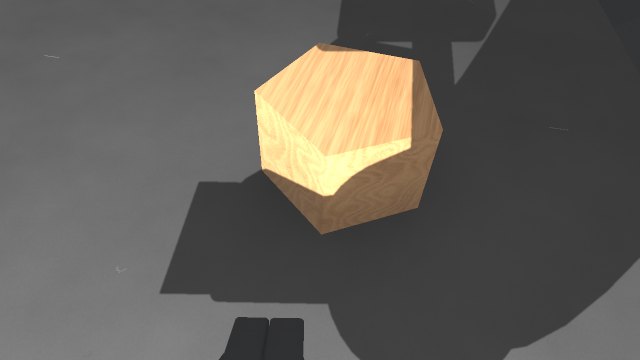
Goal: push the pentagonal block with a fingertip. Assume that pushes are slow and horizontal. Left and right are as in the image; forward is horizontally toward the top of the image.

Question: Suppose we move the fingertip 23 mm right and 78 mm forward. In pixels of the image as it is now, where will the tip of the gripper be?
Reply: [343, 138]

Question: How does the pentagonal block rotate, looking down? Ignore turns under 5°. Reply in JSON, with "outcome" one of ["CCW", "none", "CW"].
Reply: {"outcome": "none"}

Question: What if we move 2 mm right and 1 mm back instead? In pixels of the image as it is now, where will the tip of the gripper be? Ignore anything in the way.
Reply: [275, 333]

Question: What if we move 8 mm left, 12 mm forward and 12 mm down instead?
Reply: [249, 308]

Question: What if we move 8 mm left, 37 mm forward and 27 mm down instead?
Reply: [259, 263]

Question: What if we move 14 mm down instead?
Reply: [272, 350]

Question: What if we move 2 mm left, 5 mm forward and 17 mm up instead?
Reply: [258, 282]
